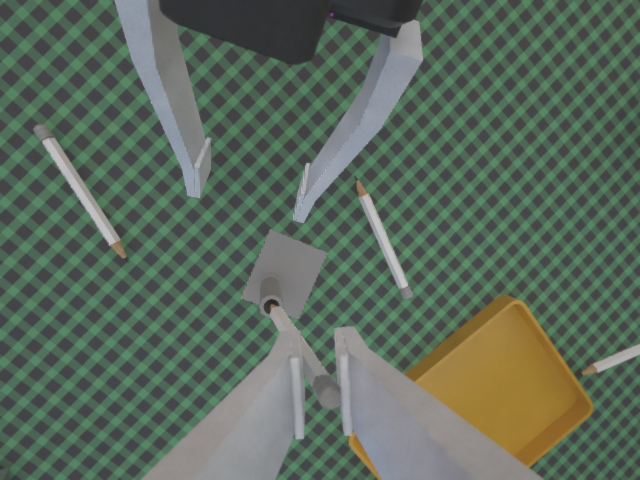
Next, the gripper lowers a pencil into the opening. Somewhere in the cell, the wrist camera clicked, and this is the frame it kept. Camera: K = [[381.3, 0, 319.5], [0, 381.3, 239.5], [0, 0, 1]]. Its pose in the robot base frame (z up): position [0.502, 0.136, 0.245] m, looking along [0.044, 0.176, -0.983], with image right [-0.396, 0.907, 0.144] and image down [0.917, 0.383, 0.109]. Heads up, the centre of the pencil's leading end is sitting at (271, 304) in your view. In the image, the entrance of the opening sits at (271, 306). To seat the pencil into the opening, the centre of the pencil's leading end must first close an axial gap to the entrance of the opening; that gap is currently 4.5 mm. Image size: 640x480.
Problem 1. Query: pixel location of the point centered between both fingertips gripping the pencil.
(319, 362)

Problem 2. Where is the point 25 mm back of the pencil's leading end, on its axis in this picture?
(282, 321)

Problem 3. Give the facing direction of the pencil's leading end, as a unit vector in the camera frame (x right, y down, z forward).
[-0.32, -0.15, 0.94]

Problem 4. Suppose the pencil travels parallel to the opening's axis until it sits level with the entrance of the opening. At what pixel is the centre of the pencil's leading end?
(271, 301)

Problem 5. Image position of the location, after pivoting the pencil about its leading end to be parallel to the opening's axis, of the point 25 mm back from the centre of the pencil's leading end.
(272, 319)

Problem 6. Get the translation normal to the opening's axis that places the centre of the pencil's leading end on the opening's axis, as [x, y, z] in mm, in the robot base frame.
[2.4, 1.3, 0.0]

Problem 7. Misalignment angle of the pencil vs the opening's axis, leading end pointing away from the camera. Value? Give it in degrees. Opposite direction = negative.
-3.0

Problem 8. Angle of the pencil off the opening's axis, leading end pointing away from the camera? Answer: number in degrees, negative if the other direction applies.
-3.0

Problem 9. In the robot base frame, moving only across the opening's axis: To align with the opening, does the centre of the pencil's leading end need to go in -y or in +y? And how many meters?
+y, 0.0013 m

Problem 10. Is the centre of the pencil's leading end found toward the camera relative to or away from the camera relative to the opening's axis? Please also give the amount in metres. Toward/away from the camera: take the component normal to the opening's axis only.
toward, 0.0027 m

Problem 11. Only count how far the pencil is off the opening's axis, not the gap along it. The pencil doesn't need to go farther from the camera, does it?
Yes, it does.

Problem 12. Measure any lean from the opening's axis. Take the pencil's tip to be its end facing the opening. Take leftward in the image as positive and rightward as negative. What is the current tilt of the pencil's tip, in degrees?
10.1°

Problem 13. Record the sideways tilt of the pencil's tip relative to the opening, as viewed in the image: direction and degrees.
Left, 10.1°

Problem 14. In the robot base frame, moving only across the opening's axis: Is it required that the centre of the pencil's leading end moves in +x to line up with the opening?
yes
